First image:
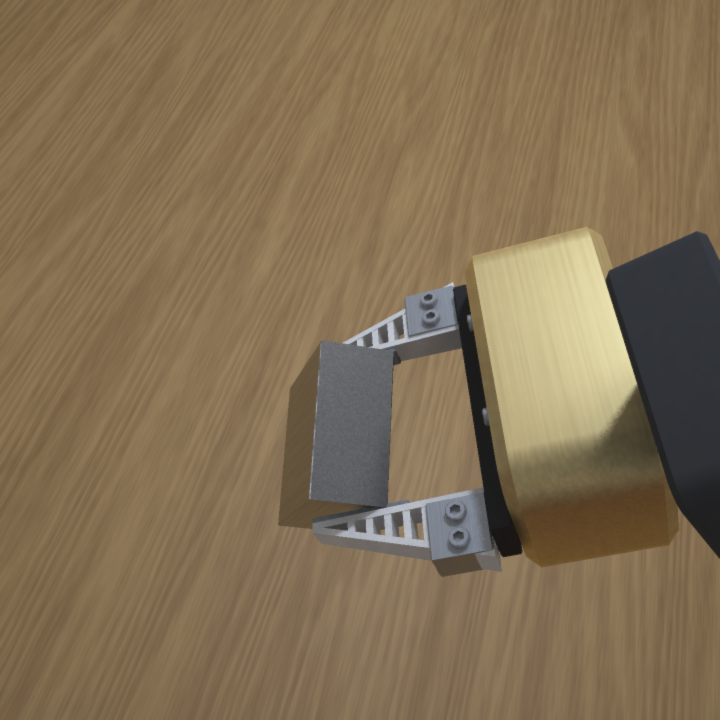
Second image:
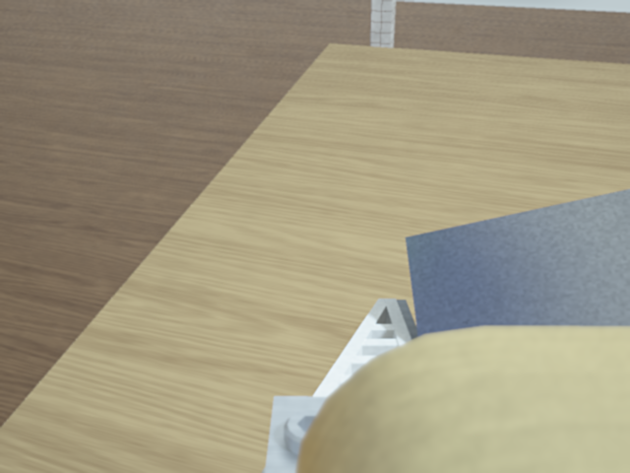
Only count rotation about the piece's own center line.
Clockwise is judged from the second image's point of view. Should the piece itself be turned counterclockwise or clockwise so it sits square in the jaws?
Clockwise
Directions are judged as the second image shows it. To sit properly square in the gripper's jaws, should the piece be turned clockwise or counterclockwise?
Clockwise
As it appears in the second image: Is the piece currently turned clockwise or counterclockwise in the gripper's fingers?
Counterclockwise
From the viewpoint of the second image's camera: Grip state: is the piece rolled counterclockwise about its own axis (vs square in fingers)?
Yes
